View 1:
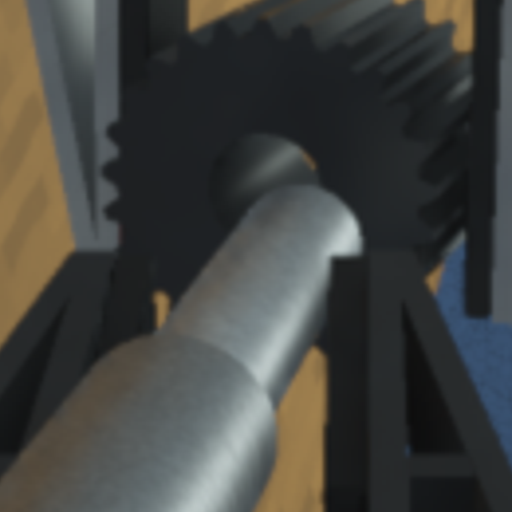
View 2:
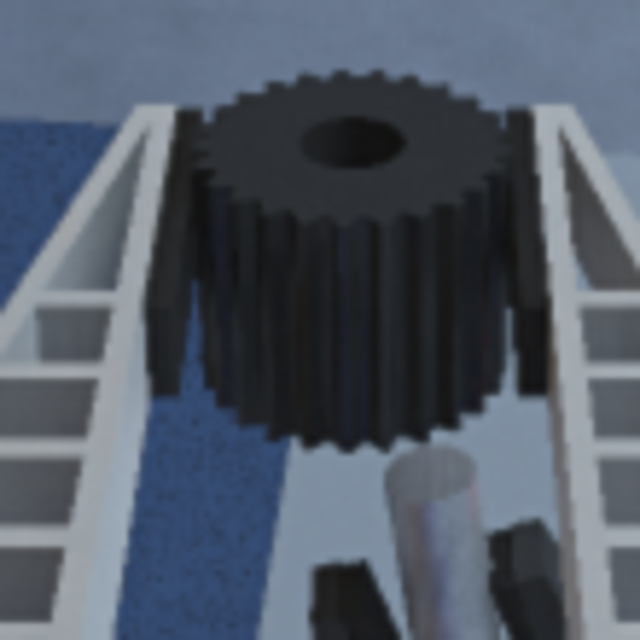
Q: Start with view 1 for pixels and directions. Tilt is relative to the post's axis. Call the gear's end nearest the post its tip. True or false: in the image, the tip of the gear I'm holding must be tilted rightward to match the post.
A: True
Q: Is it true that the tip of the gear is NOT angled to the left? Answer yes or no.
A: no
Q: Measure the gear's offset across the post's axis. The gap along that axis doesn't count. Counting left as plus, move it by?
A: -4.4 mm
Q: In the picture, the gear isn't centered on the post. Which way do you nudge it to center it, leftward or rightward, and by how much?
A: Rightward, 4.4 mm
